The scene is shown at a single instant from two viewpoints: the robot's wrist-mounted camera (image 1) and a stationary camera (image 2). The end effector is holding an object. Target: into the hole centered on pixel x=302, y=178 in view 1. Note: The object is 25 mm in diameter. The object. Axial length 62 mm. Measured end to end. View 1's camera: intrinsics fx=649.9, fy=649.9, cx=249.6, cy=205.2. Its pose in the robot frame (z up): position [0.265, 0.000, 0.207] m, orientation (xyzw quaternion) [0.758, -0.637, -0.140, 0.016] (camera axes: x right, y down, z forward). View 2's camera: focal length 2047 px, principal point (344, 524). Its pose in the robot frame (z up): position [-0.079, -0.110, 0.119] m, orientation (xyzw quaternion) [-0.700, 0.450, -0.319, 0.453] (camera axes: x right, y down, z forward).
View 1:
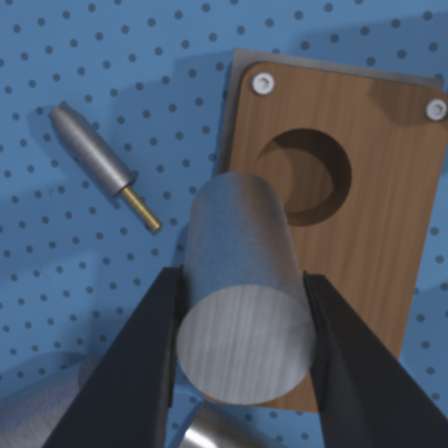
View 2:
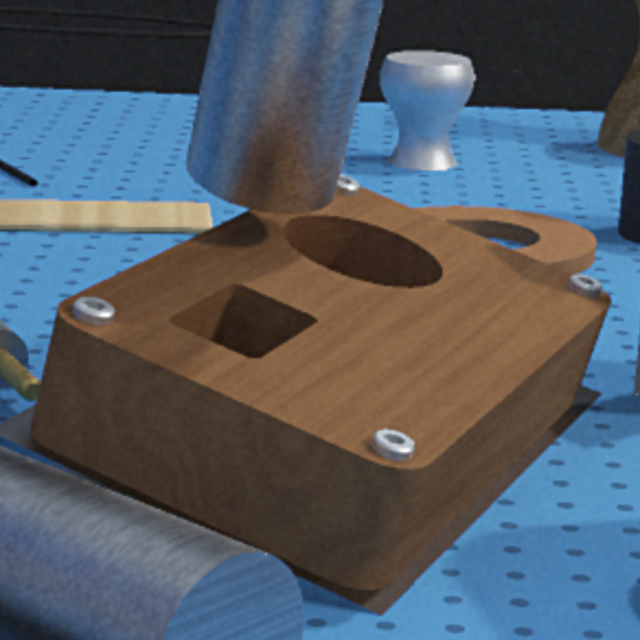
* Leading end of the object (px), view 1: (237, 215)
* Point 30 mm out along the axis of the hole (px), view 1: (319, 204)
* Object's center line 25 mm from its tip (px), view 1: (240, 257)
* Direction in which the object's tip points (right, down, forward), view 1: [-0.05, -0.36, 0.93]
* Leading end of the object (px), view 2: (260, 176)
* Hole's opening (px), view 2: (363, 250)
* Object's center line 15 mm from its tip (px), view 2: (279, 93)
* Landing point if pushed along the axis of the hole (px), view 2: (247, 226)
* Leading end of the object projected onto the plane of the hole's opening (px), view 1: (235, 207)
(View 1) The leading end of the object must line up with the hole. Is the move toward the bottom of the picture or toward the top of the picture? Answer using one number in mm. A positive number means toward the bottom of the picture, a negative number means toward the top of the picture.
-8.1
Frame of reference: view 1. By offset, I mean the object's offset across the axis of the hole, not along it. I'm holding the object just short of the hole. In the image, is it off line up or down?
down
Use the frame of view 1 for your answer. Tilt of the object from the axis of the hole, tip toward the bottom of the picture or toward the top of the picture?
Up
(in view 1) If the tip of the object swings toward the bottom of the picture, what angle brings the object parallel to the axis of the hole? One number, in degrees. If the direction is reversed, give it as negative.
+7
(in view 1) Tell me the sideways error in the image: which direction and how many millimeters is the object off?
Left, 18.5 mm
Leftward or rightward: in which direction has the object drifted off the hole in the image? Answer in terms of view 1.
Leftward
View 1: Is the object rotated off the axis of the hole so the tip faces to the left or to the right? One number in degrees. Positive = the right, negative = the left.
+1
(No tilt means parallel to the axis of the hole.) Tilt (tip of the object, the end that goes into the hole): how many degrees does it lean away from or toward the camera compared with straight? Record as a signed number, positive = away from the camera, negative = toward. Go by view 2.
7°
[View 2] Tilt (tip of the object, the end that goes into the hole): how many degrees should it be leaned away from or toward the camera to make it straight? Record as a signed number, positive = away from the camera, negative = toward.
-7°
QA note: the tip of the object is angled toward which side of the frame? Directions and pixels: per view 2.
Right
